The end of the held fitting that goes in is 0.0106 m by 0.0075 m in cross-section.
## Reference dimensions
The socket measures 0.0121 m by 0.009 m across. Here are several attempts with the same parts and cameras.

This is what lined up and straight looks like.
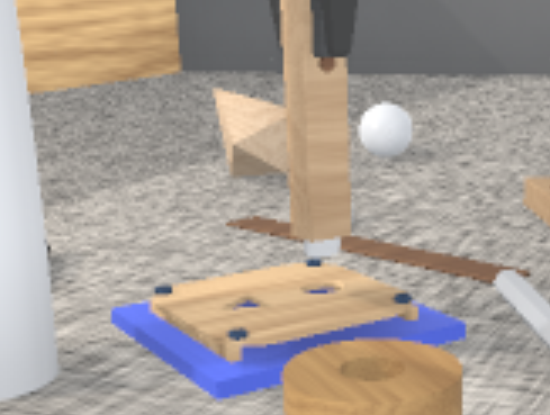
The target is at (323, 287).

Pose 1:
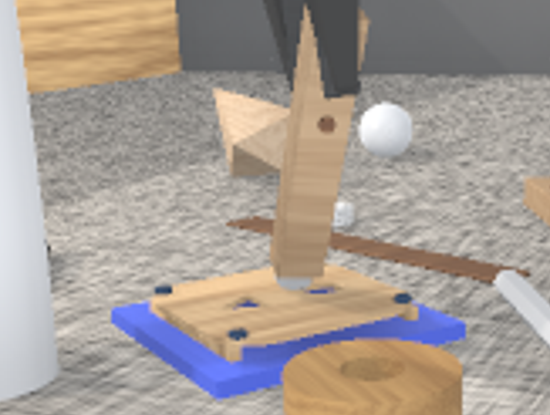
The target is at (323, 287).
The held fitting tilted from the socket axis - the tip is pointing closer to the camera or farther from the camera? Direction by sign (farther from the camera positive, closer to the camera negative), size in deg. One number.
+18
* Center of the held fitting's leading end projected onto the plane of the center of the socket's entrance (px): (293, 287)
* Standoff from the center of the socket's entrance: 0.14 cm

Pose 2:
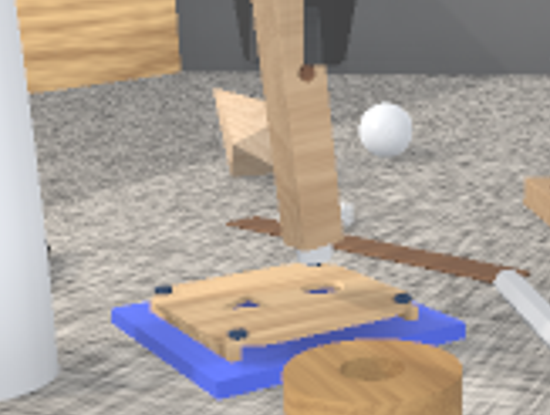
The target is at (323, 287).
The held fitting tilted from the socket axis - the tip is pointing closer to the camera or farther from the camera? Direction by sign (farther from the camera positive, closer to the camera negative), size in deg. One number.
+5
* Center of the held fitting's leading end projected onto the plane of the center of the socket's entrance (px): (316, 288)
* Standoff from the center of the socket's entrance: 0.83 cm

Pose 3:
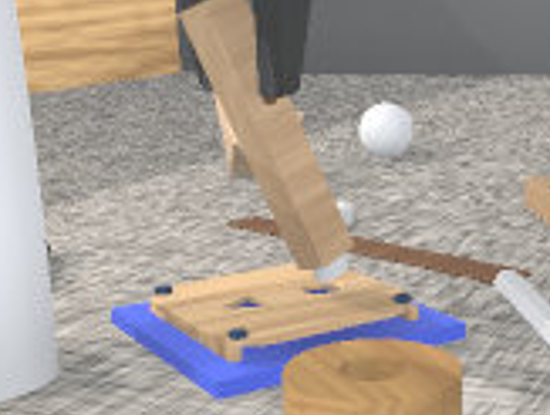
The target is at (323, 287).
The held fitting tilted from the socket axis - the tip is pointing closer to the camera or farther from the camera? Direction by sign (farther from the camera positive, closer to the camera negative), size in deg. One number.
+4
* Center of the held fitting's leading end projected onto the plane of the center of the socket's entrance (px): (334, 291)
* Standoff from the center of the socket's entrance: 0.50 cm

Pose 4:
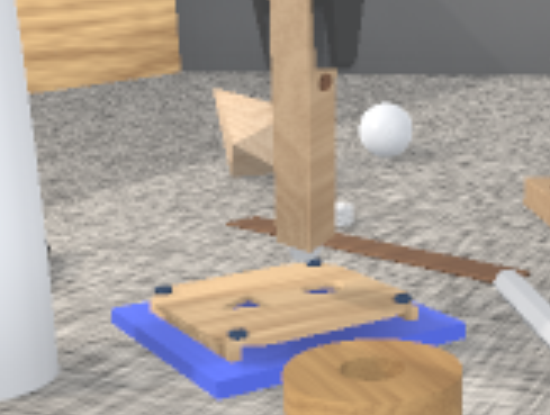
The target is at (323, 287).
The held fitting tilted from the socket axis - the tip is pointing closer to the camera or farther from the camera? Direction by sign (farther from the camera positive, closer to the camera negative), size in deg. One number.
+17
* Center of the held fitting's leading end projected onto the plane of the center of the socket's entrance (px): (307, 285)
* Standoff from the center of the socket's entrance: 0.92 cm

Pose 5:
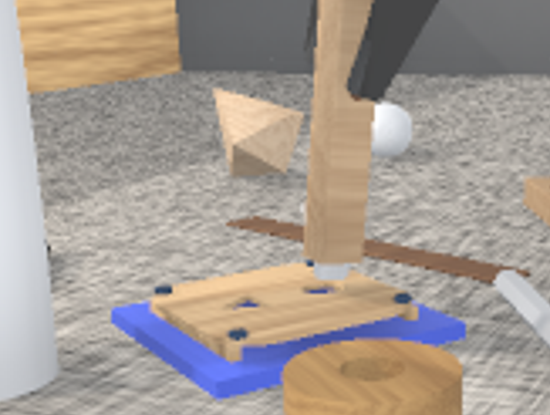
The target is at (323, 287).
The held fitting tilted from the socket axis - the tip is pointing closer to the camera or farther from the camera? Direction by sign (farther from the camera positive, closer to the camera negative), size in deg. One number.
-1
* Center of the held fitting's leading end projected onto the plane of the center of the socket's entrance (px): (331, 286)
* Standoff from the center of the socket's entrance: 0.28 cm

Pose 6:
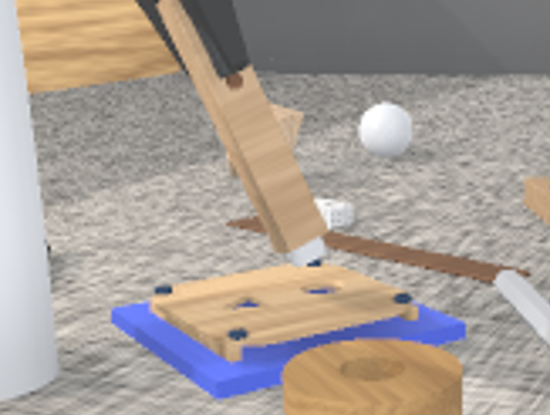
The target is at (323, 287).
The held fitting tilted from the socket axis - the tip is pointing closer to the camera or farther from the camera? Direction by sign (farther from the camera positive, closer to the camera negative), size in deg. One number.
-7
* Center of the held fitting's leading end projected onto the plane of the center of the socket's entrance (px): (312, 289)
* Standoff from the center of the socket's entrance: 0.84 cm

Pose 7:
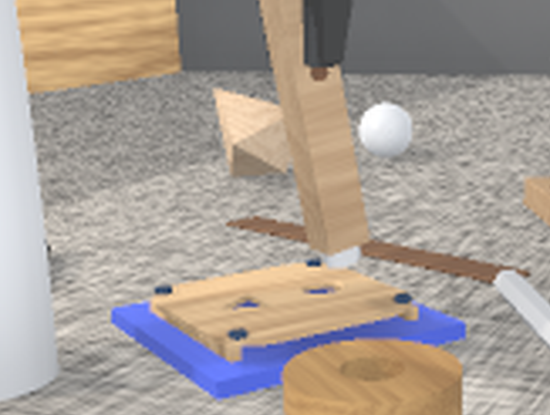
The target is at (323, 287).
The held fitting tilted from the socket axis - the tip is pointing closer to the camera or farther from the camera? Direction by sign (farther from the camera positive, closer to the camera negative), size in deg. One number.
+5
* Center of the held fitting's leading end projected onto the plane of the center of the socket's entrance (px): (344, 295)
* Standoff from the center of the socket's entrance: 0.91 cm
